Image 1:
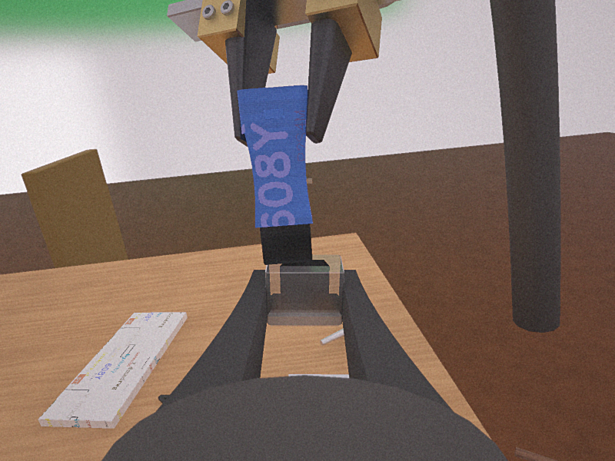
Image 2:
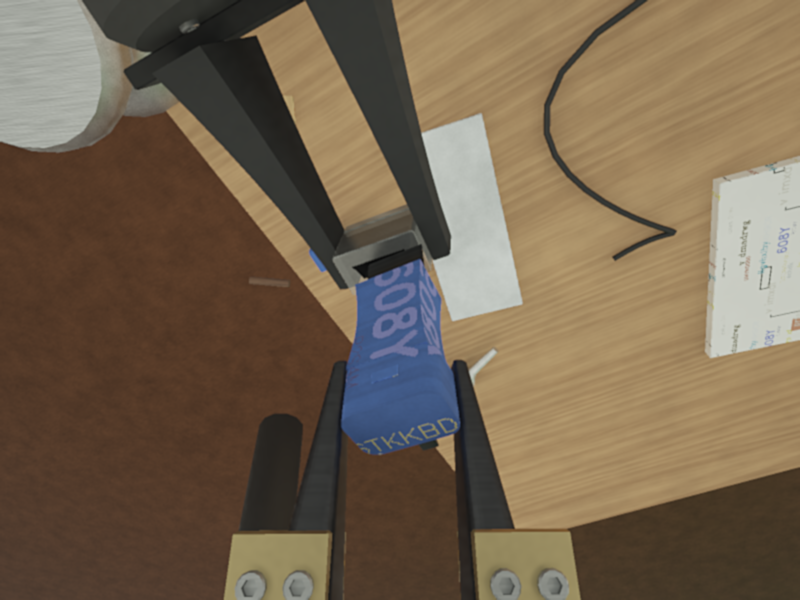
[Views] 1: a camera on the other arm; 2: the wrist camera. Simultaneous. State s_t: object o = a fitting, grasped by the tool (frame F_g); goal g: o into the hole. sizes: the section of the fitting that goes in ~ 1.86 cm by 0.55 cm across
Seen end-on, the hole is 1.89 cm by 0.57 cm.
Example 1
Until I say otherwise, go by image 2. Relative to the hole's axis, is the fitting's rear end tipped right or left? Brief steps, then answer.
Leading end at (398, 260)
50 mm back along its center line: (400, 381)
If it were straight, that would be at (376, 371)
The difference has a component of 25.5 px right
At about 4.32 px/mm, that's 25.5 / 4.32 = 5.9 mm
Its rear end leans asin(5.9 / 50) = 7° that way, so its leading end points left
Answer: Right

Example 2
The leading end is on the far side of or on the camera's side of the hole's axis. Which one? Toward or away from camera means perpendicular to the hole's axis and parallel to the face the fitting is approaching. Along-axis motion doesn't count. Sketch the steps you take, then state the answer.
Image 2: leading end at (398, 260), hole at (381, 265)
Image 1: leading end at (288, 260), hole at (304, 262)
Let g be the gap along the axis, d the offset away from image 2's camera, and s the offset to the right in image 2
s ≈ 5.1 mm
In image 2 it looks -2.8 mm out along the axis: 0.53 g + 0.85 d - 0.03 s = -2.8
In image 1 it looks 0.8 mm out along the axis: 0.9 g + 0.36 d + 0.25 s = 0.8
Solving: g = 1.0 mm, d = -3.7 mm
Answer: Camera's side

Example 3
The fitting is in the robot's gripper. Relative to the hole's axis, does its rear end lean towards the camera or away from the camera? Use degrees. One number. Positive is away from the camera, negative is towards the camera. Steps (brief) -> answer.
If it were straight, the fitting would be seen about 31° from end-on
It's seen about 34° from end-on
Its rear end leans 34 - 31 = 3° away from the camera, so its leading end points towards the camera
Answer: 3

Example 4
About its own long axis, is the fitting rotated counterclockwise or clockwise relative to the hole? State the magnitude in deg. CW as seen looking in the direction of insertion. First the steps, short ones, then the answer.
Across its leading end, its midline runs from (374, 270) to (423, 250)
Matched to the hole, that would run from (374, 269) to (423, 251)
So it's rolled about 1° counterclockwise
Answer: Counterclockwise, 1°

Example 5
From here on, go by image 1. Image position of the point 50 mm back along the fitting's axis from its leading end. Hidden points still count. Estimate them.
(276, 126)

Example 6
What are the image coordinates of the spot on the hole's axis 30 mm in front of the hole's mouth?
(304, 187)

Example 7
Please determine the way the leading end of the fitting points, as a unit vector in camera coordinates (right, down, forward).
[0.07, 0.96, 0.26]

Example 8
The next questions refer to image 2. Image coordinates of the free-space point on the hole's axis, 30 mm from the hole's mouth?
(366, 322)

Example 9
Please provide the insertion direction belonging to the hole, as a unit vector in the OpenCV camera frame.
[0.10, -0.58, 0.81]

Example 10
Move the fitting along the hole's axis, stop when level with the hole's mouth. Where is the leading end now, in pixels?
(398, 259)

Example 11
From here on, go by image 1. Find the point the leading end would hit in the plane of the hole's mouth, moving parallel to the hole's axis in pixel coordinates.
(288, 263)
